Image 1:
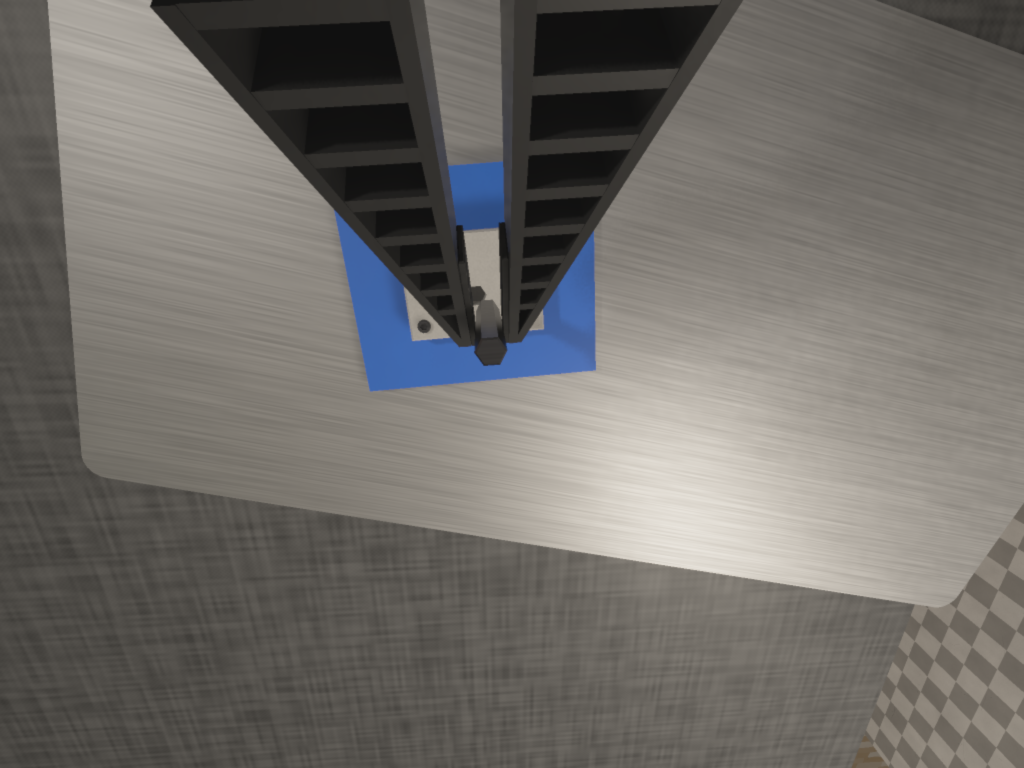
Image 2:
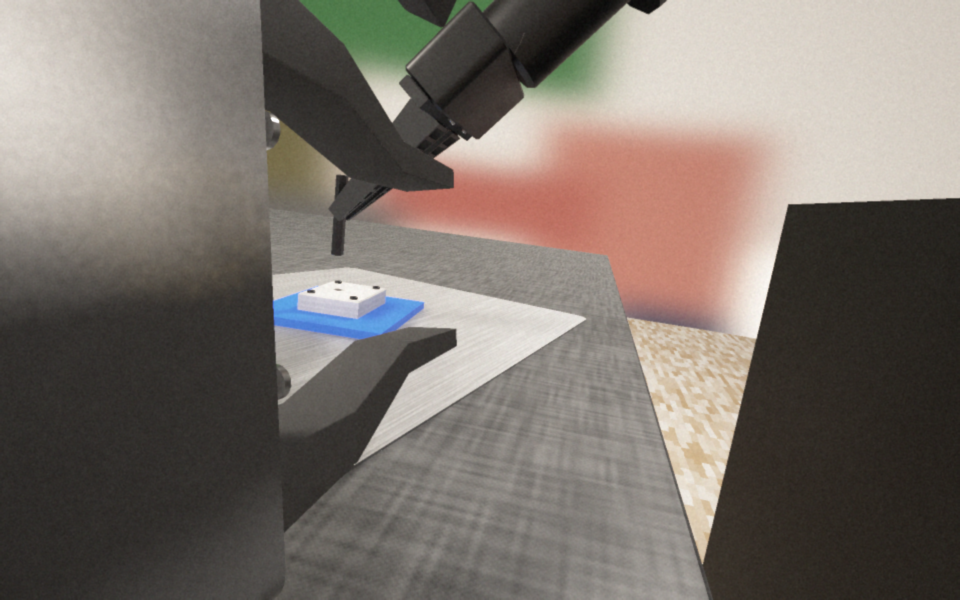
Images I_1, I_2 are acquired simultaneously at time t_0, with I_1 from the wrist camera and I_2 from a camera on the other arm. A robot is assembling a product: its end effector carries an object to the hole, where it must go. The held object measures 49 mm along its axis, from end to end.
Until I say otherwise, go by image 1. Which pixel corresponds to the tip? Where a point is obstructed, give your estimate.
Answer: (487, 309)
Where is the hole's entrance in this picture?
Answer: (475, 295)
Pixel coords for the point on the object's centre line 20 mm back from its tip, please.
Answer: (488, 323)
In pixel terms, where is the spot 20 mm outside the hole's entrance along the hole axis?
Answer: (475, 305)
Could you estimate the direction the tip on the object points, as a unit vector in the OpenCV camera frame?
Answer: [-0.06, -0.34, 0.94]
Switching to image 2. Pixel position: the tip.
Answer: (337, 255)
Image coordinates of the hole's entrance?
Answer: (339, 289)
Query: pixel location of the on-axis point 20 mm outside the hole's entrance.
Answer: (341, 259)
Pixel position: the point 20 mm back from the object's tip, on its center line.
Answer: (339, 223)
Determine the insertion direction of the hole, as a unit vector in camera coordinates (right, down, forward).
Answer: [-0.12, 0.97, 0.20]
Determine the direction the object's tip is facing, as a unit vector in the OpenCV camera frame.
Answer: [-0.12, 0.97, 0.20]
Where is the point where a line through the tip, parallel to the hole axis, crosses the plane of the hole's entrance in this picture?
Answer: (334, 290)
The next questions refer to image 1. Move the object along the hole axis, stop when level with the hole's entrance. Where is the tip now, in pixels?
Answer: (486, 298)
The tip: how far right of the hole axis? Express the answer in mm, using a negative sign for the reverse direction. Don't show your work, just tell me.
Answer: 3.9
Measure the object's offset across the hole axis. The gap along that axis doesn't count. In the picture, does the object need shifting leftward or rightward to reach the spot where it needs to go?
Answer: It needs shifting leftward.
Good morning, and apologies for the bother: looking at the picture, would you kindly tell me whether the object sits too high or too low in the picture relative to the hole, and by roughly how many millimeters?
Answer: Too low, by 0.9 mm
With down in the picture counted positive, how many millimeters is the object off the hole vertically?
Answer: 0.9 mm
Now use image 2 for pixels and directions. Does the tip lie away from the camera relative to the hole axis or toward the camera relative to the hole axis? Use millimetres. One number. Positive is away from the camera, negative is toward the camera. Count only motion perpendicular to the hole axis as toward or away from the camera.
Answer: -3.1
